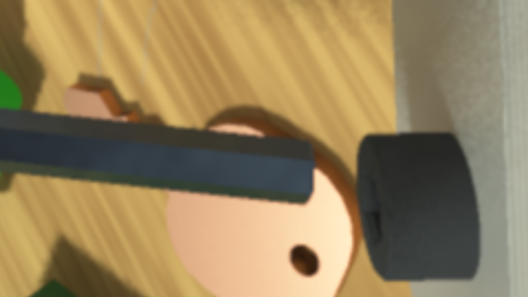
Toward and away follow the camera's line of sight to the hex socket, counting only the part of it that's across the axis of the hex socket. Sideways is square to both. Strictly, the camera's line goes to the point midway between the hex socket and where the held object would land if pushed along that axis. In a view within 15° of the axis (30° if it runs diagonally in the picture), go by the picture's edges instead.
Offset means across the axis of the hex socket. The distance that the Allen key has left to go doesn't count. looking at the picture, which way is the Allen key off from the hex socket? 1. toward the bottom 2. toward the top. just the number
2
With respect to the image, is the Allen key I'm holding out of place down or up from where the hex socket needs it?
up
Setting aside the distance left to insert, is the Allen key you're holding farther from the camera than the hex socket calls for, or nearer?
Nearer
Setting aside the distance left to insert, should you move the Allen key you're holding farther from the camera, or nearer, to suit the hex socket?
Farther
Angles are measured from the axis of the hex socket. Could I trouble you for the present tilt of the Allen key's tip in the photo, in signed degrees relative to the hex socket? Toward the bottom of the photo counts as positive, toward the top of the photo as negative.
+7.1°
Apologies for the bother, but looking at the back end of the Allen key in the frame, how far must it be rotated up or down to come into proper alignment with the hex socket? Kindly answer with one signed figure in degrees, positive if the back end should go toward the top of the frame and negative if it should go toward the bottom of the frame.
-7.1°
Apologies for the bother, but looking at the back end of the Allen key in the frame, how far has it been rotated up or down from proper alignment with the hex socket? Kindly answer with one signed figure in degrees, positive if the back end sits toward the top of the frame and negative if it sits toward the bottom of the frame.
+7.1°
